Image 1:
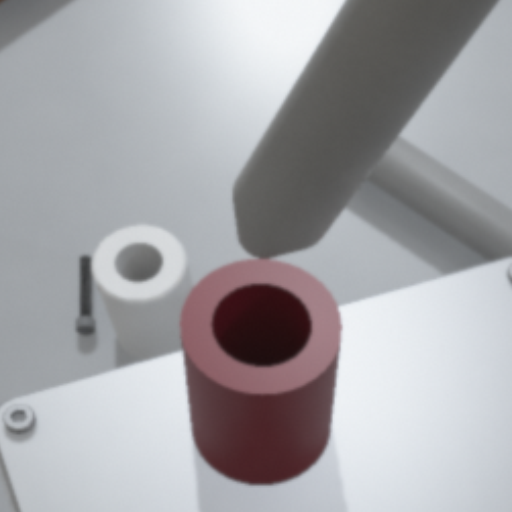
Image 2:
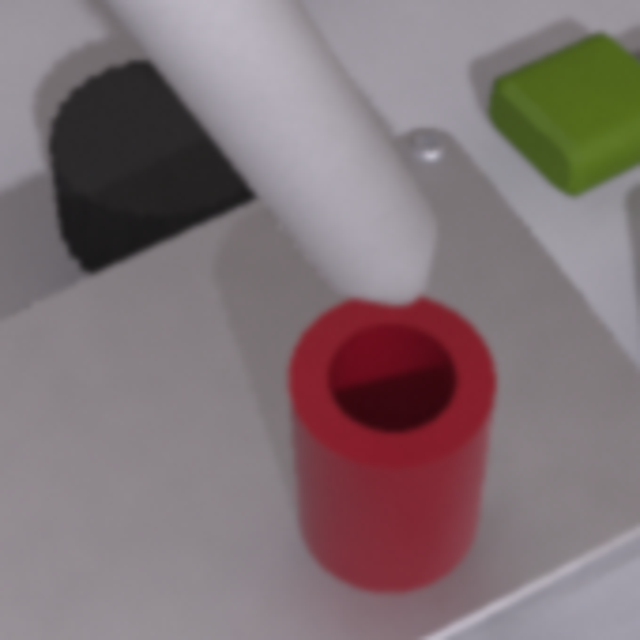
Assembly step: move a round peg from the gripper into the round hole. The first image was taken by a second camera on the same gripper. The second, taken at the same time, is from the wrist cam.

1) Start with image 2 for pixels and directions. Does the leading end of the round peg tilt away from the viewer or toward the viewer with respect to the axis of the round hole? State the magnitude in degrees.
Away, 5 deg
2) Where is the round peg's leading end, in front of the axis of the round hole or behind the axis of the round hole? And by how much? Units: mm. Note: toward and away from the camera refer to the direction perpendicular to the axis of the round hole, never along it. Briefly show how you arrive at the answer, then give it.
Image 2: leading end at (401, 280), round hole at (392, 377)
Image 1: leading end at (258, 240), round hole at (262, 324)
Let g be the gap along the axis, d the offset away from image 2's camera, and s the offset to the right in image 2
s ≈ 0.8 mm
In image 2 it looks 10.8 mm out along the axis: 0.54 g + 0.84 d = 10.8
In image 1 it looks 12.2 mm out along the axis: 0.53 g - 0.83 d + 0.17 s = 12.2
Solving: g = 21.4 mm, d = -0.9 mm
Answer: In front, 0.9 mm
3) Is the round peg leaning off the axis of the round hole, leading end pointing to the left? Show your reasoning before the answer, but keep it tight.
Leading end at (401, 280)
30 mm back along its center line: (295, 126)
If it were straight, that would be at (404, 97)
The difference has a component of 109.2 px to the left
At about 10.36 px/mm, that's 109.2 / 10.36 = 10.5 mm
Its tail end leans asin(10.5 / 30) = 20° that way, so its leading end points to the right
Answer: No
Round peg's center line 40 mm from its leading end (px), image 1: (379, 60)
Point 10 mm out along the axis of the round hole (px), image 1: (262, 289)
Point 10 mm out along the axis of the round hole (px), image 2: (393, 330)
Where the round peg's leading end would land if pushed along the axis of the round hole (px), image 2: (398, 383)
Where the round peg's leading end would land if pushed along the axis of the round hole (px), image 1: (258, 319)
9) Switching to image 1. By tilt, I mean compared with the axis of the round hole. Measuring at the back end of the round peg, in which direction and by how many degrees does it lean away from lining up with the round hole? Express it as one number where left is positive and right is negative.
-21°
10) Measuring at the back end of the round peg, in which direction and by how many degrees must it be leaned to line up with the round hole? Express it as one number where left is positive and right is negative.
+21°
